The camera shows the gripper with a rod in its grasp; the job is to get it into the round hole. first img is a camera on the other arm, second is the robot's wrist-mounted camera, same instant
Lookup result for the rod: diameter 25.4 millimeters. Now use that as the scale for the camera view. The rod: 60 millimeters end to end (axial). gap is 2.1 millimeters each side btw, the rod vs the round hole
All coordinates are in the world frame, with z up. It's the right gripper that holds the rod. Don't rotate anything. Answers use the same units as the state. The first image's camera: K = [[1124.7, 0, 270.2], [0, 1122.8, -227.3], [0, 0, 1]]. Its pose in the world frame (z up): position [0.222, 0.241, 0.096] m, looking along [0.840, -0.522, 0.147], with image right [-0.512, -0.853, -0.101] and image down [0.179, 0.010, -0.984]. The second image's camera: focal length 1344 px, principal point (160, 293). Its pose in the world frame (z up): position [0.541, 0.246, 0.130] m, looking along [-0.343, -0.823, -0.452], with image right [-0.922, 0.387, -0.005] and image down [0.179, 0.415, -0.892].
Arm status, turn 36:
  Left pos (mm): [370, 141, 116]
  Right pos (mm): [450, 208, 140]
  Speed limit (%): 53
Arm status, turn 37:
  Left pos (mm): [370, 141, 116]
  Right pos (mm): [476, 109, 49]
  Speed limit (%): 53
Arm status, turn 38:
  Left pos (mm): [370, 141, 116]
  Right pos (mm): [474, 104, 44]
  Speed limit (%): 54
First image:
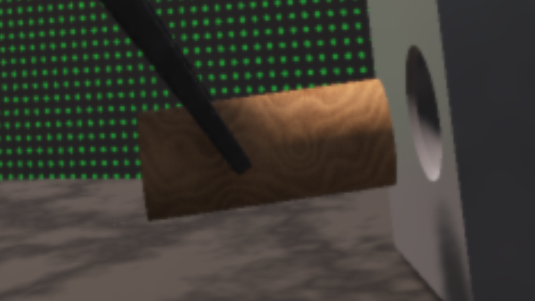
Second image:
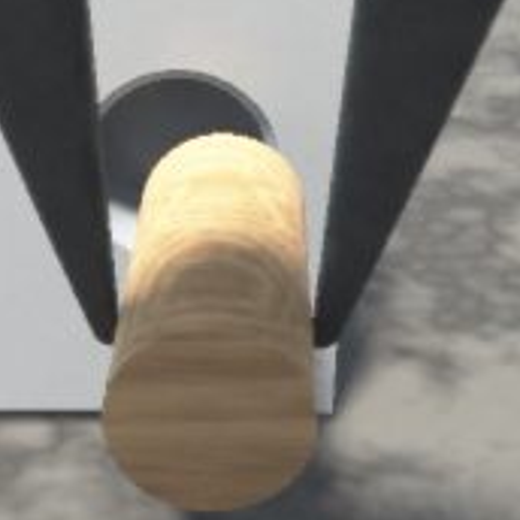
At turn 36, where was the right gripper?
[450, 208, 140]

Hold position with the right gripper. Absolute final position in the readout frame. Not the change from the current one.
[474, 104, 44]
